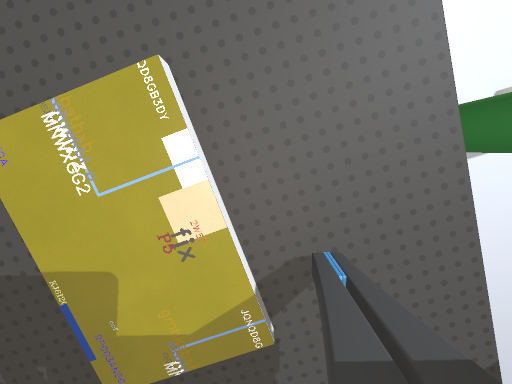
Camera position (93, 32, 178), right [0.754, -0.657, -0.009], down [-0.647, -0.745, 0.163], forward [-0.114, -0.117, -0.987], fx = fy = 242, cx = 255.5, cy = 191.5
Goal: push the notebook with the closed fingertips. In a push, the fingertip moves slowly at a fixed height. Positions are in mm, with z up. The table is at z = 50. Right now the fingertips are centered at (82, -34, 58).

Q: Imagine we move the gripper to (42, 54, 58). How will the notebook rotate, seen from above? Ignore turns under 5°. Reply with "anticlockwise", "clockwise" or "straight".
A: anticlockwise
